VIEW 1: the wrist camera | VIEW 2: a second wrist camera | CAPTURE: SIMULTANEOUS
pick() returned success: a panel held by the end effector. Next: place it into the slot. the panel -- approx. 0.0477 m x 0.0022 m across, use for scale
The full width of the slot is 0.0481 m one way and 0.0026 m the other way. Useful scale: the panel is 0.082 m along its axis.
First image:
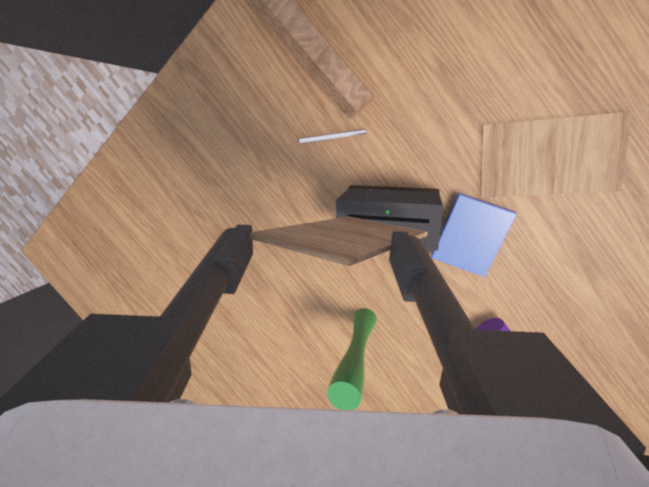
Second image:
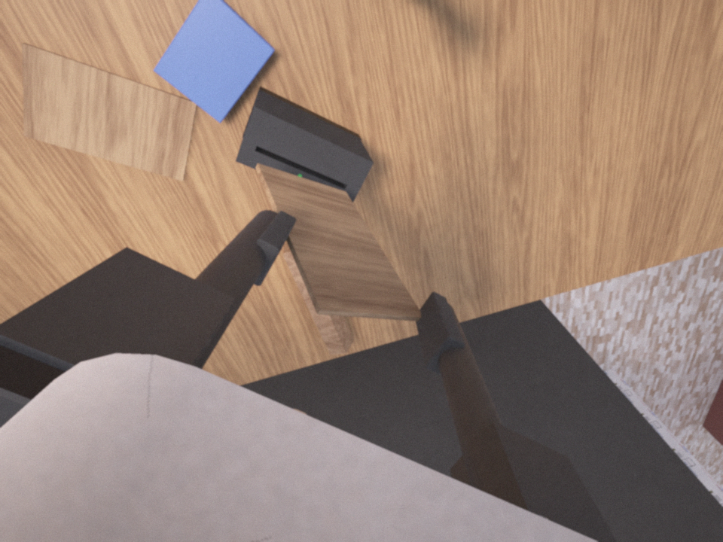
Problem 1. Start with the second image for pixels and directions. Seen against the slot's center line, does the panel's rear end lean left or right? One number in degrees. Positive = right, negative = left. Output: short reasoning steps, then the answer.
Tip at [304, 180]
50 mm back along its center line: [343, 253]
If it were straight, that would be at [309, 229]
The difference has a component of 31.3 px right
At about 2.68 px/mm, that's 31.3 / 2.68 = 11.7 mm
Its rear end leans asin(11.7 / 50) = 14° that way, so its tip points left
Final answer: +14
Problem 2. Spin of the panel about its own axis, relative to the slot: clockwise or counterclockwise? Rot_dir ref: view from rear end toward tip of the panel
Clockwise
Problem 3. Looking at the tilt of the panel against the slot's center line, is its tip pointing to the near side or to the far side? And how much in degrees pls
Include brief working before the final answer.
Tip at [304, 180]
50 mm back along its center line: [343, 253]
If it were straight, that would be at [309, 229]
The difference has a component of 31.5 px to the far side
At about 2.35 px/mm, that's 31.5 / 2.35 = 13.4 mm
Its rear end leans asin(13.4 / 50) = 16° that way, so its tip points to the near side
Final answer: 16 degrees to the near side
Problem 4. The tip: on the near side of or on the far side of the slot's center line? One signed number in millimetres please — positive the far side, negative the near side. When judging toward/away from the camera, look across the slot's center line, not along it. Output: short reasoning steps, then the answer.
The second image: tip at [304, 180], slot at [303, 168]
The first image: tip at [385, 225], slot at [387, 218]
Let g be the gap along the axis, d the offset away from the second image's camera, and s the offset to the right in the second image
s ≈ -0.1 mm
In the second image it looks 5.3 mm out along the axis: 0.32 g + 0.95 d = 5.3
In the first image it looks 3.9 mm out along the axis: 0.25 g - 0.7 d + 0.66 s = 3.9
Solving: g = 16.2 mm, d = 0.1 mm
Final answer: +0.1
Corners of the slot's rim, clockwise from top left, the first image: [347, 214], [429, 219], [429, 223], [347, 218]
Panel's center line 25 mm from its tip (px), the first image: [364, 230]
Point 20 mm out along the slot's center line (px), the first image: [384, 227]
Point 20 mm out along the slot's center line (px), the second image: [304, 183]
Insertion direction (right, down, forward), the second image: [-0.16, -0.54, 0.83]
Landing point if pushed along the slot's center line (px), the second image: [302, 168]
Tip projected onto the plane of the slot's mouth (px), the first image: [387, 218]
